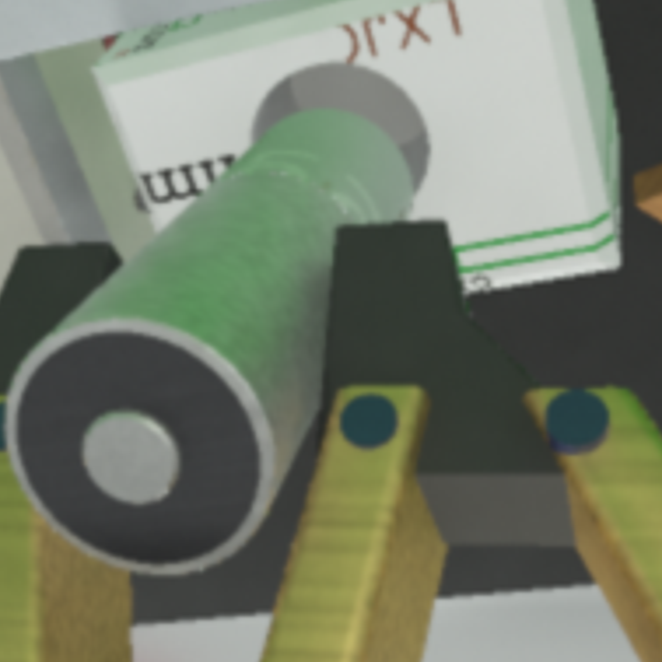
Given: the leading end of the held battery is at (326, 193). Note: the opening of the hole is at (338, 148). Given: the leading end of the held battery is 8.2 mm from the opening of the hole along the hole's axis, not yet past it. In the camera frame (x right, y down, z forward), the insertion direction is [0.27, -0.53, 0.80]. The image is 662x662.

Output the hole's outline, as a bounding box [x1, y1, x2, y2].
[250, 62, 429, 229]
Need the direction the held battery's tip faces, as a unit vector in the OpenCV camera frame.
[0.30, -0.37, 0.88]
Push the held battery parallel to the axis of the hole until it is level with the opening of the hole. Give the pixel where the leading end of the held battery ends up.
(338, 165)
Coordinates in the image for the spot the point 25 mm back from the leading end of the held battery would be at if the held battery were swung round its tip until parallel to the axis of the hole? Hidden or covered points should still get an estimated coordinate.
(285, 297)
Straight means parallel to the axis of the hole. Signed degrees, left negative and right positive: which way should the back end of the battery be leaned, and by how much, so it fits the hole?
+5°
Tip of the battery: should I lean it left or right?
Left.
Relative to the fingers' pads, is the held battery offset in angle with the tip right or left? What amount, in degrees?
0 deg
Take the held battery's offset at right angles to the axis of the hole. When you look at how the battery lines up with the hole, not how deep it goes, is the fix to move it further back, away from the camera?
No
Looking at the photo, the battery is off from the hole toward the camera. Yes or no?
No
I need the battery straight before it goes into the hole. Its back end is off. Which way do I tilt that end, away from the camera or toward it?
Away from the camera.
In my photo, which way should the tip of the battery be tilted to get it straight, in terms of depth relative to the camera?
Toward the camera
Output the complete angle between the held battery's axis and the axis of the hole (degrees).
10
